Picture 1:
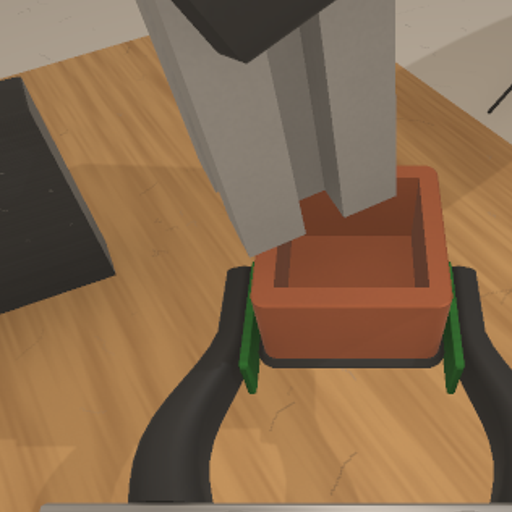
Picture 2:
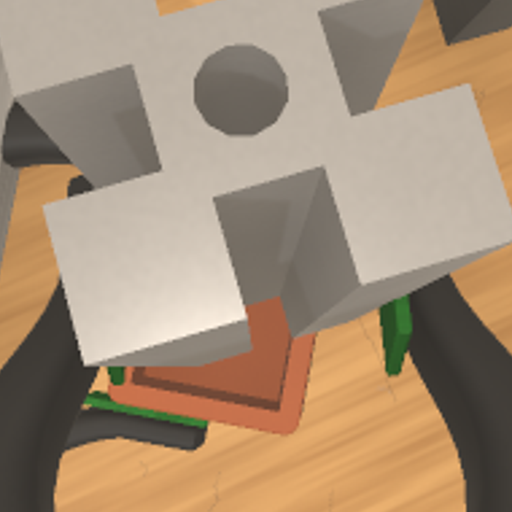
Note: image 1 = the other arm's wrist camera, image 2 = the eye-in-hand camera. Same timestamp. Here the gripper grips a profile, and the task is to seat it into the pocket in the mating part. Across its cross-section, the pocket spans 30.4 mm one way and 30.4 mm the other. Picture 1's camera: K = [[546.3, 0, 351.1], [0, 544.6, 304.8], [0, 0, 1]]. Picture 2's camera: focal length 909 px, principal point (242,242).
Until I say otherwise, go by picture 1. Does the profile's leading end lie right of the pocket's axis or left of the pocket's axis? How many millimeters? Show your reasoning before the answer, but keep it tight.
Tip at (293,176), pocket at (351,228)
Gap along the axis ≈ 10.3 mm
Pushed straight in, it lands at (297,212)
Its miss has a component of 53.1 px left
Scale that way ≈ 4.72 px/mm
Offset = 53.1 / 4.72 = 11.3 mm
Answer: 11.3 mm left

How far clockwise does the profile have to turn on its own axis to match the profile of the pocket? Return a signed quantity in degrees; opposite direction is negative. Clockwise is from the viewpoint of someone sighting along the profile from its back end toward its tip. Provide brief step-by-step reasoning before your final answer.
Across its tip, its midline runs from (222,205) to (360,149)
Matched to the pocket, that would run from (218,180) to (368,172)
So it's rolled about 27° counterclockwise
Answer: 27

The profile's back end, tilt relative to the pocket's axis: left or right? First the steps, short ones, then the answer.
Tip at (293,176)
20 mm back along its center line: (273,88)
If it were straight, that would be at (282,88)
The difference has a component of 8.7 px left
At about 5.98 px/mm, that's 8.7 / 5.98 = 1.5 mm
Its back end leans asin(1.5 / 20) = 4° that way, so its tip points right
Answer: left

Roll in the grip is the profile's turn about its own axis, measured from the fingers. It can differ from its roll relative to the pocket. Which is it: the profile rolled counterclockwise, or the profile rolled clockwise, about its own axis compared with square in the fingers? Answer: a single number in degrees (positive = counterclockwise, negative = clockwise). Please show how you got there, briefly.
Across its tip, its midline runs from (222,205) to (360,149)
Square in the fingers, that would run from (218,192) to (366,161)
So it's rolled about 14° counterclockwise
Answer: 14

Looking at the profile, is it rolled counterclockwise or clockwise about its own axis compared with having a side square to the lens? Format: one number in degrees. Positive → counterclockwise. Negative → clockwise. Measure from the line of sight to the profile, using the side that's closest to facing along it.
15

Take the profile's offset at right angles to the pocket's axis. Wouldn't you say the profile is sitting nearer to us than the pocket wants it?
No

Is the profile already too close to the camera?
No
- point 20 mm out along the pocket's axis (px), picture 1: (351,154)
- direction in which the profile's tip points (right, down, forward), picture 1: [0.07, 0.55, 0.83]
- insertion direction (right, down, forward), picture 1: [0.00, 0.55, 0.83]
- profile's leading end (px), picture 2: (250,268)
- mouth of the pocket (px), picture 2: (218,323)
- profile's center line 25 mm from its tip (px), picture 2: (249,252)
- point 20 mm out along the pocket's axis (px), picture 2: (212,325)
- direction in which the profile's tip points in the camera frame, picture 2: [0.01, 0.14, 0.99]
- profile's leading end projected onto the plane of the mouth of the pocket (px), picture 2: (251,270)
